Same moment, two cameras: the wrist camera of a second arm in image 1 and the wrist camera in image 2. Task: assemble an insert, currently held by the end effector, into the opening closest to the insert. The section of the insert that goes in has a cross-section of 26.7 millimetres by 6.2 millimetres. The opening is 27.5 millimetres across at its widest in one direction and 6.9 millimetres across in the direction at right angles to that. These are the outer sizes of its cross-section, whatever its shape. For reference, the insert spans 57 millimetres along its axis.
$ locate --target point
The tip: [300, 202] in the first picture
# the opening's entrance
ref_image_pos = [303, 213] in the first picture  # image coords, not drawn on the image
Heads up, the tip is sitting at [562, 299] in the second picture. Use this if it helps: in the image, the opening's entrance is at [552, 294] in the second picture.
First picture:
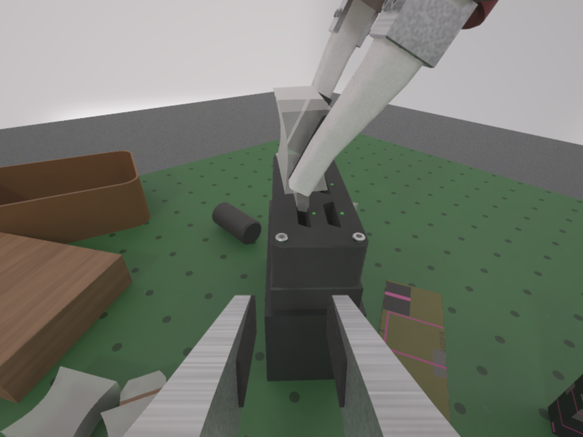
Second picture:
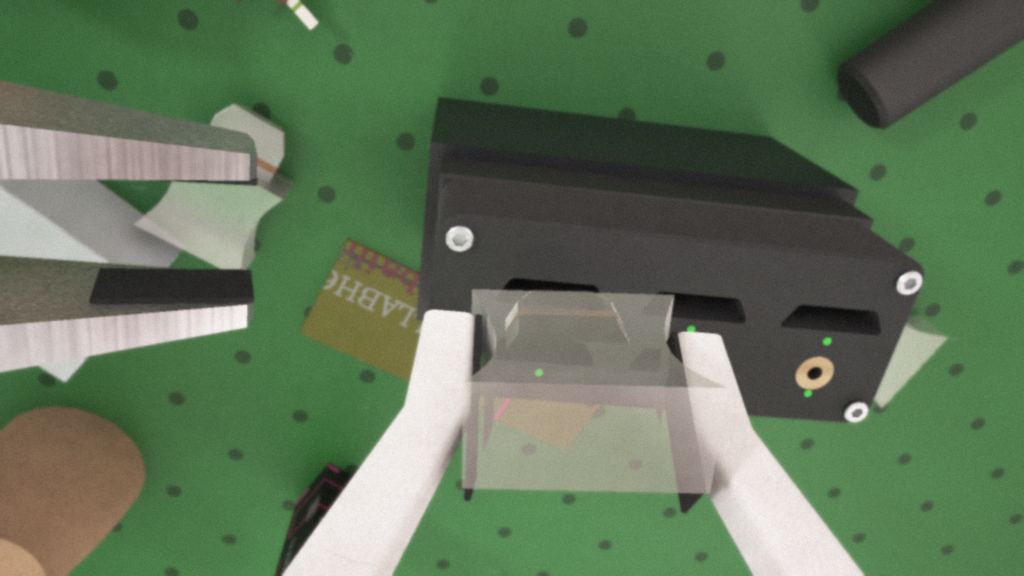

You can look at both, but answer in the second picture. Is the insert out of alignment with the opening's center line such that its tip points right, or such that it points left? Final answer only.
Right

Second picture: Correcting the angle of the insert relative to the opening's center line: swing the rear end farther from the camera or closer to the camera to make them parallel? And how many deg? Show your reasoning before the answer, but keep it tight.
Tip at [562, 299]
50 mm back along its center line: [586, 416]
If it were straight, that would be at [599, 429]
The difference has a component of 16.1 px closer to the camera
At about 4.71 px/mm, that's 16.1 / 4.71 = 3.4 mm
Its rear end leans asin(3.4 / 50) = 4° that way, so its tip points farther from the camera
Answer: Farther, 4°

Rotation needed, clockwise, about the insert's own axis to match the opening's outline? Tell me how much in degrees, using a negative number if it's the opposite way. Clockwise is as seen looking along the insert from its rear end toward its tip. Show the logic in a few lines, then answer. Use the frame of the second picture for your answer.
Across its tip, its midline runs from [523, 298] to [601, 300]
Matched to the opening, that would run from [523, 295] to [600, 303]
So it's rolled about 5° counterclockwise
Answer: +5

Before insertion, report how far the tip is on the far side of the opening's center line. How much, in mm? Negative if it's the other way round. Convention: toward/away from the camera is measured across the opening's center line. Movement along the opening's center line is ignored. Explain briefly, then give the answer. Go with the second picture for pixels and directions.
The second picture: tip at [562, 299], opening at [552, 294]
The first picture: tip at [300, 202], opening at [303, 213]
Let g be the gap along the axis, d the offset away from the second picture's camera, and s the offset to the right in the second picture
s ≈ 1.9 mm
In the second picture it looks 1.8 mm out along the axis: 0.46 g + 0.89 d - 0.01 s = 1.8
In the first picture it looks 6.2 mm out along the axis: 0.84 g + 0.26 d + 0.47 s = 6.2
Solving: g = 6.8 mm, d = -1.5 mm
Answer: -1.5
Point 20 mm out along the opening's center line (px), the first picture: [304, 182]
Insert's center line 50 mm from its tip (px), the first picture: [299, 113]
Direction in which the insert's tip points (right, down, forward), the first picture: [0.03, 0.80, 0.59]
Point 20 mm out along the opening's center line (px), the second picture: [562, 334]
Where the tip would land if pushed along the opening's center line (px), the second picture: [558, 287]
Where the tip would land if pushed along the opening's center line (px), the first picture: [299, 212]

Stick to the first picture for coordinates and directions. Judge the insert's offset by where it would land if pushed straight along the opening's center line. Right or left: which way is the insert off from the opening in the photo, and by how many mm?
Left, 2.0 mm
